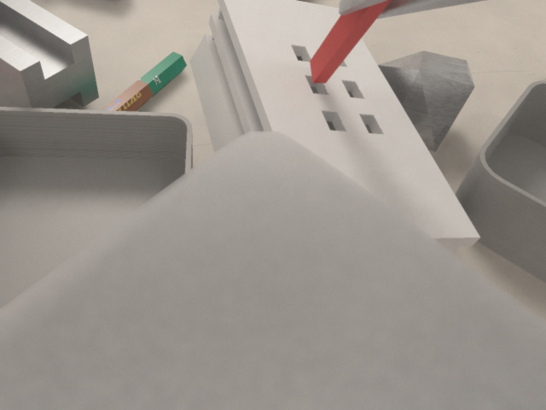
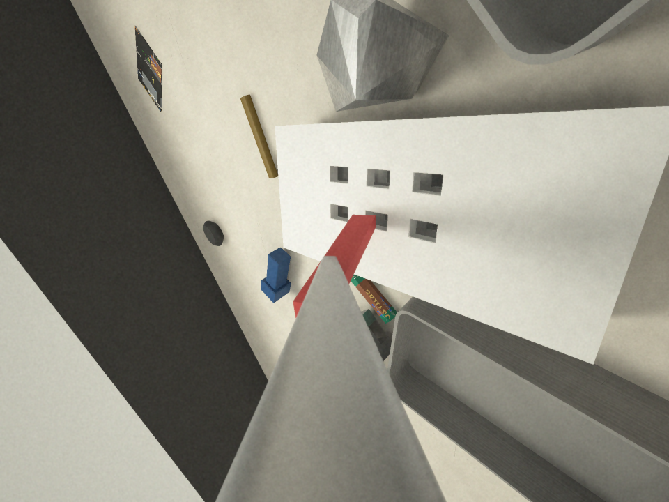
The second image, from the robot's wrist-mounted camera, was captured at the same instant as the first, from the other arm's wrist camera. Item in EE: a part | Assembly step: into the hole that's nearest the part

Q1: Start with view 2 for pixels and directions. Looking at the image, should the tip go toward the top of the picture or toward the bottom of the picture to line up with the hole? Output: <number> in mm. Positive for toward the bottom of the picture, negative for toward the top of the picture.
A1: 1.7
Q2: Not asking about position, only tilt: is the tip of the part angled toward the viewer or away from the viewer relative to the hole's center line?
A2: Away
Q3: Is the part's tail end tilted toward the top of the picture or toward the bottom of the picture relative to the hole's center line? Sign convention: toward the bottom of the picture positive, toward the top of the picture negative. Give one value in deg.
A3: 18
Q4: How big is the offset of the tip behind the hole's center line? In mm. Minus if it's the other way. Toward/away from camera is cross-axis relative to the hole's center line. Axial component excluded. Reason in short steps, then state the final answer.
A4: View 2: tip at (364, 221), hole at (376, 220)
View 1: tip at (317, 72), hole at (317, 85)
Let g be the gap along the axis, d the offset away from view 2's camera, and s the offset downward in view 2
s ≈ -1.7 mm
In view 2 it looks 6.1 mm out along the axis: 0.62 g + 0.78 d + 0.01 s = 6.1
In view 1 it looks -2.5 mm across the axis (right is positive): -0.84 d - 0.55 s = -2.5
Solving: g = 4.7 mm, d = 4.1 mm
Final answer: 4.1
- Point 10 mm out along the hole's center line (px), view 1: (324, 69)
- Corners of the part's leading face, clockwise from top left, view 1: (309, 61), (322, 61), (325, 83), (312, 83)
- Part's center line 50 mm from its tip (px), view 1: (356, 18)
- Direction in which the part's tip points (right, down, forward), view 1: [-0.26, 0.24, 0.93]
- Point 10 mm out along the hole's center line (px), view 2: (364, 224)
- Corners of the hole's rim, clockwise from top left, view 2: (366, 210), (387, 214), (386, 231), (365, 226)
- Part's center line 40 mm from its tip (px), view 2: (343, 257)
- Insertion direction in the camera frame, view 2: [0.69, -0.26, 0.67]
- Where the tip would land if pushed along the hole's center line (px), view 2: (369, 219)
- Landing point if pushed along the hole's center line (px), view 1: (314, 79)
